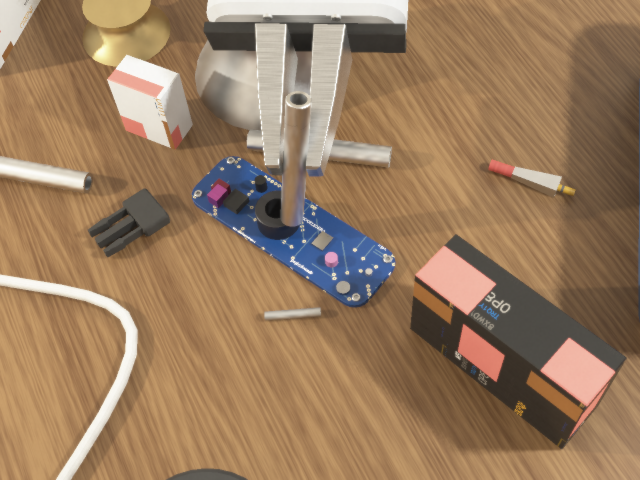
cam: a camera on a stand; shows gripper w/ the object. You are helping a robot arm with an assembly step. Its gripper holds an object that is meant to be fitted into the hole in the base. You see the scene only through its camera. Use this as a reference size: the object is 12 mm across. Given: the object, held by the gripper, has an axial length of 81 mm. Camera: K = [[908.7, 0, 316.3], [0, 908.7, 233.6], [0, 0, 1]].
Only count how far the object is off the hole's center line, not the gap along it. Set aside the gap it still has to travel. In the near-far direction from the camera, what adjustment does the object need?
Move it farther from the camera.
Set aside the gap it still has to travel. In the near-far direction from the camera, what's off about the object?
It's too near the camera.
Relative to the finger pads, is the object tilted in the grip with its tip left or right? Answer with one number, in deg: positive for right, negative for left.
-8
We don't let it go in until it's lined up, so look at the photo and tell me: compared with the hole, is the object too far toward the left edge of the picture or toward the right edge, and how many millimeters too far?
Toward the right edge, 7.2 mm
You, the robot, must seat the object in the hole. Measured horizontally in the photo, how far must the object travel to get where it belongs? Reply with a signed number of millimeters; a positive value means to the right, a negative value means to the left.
-7.2 mm
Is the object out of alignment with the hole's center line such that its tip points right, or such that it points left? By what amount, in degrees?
left, 7°
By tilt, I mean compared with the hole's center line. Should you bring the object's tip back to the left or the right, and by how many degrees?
The right, 7°
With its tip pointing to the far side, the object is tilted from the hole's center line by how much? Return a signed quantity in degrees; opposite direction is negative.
-9
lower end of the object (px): (291, 217)
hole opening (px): (276, 208)
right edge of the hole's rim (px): (288, 206)
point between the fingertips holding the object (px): (294, 172)
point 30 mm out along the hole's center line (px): (271, 175)
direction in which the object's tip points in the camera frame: [-0.06, 0.65, 0.75]
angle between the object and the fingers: 63°
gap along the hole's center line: 0.0013 m
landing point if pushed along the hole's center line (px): (292, 219)
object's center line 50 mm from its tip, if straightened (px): (284, 161)
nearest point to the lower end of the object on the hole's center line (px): (276, 207)
